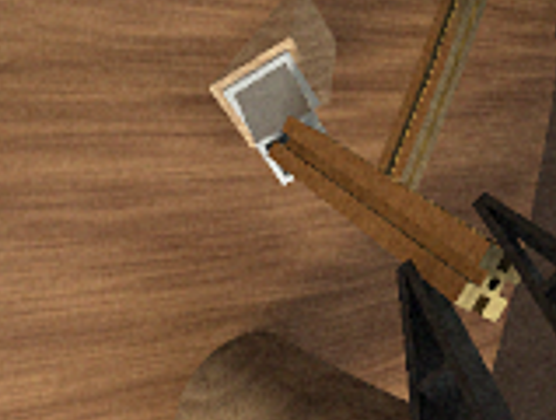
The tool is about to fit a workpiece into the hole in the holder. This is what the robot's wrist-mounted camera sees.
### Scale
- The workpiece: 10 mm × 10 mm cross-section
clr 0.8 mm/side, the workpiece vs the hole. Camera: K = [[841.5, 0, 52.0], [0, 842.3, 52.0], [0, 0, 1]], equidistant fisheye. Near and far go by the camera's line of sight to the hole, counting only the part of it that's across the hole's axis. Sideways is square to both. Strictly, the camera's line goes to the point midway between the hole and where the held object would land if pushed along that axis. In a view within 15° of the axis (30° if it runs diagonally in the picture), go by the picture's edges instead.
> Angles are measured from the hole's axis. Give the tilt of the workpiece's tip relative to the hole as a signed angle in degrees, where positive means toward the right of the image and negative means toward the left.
-15°
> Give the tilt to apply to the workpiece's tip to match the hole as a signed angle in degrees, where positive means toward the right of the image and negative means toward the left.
+15°
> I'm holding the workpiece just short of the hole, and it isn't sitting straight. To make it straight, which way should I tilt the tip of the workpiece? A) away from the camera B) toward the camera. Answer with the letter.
B
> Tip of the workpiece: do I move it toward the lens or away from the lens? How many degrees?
Toward the lens, 12°
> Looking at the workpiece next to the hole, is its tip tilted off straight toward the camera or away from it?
Its tip is tilted off away from the camera.
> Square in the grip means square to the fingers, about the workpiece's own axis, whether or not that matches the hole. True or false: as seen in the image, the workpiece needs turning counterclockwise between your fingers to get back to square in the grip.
False
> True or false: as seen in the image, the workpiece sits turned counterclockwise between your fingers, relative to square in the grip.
True
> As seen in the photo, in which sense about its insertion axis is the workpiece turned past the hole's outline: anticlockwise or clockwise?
anticlockwise
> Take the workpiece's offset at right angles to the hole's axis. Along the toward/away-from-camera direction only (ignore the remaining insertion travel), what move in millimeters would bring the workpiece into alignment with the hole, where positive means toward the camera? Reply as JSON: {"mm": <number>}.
{"mm": -5}
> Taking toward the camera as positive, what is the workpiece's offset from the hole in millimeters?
5 mm
